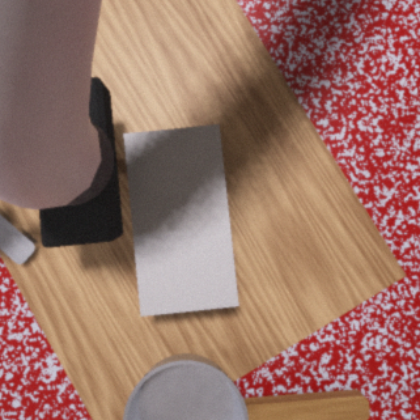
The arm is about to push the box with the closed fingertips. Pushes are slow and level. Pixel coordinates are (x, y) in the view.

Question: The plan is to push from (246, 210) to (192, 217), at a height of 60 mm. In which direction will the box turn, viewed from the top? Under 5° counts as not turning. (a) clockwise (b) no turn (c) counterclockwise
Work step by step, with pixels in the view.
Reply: In the view, it goes mostly left.
The center of mass is at (181, 216).
The push's line passes through the center of mass.
Pushing left, through the center of mass, slides it with almost no turn.
Answer: b
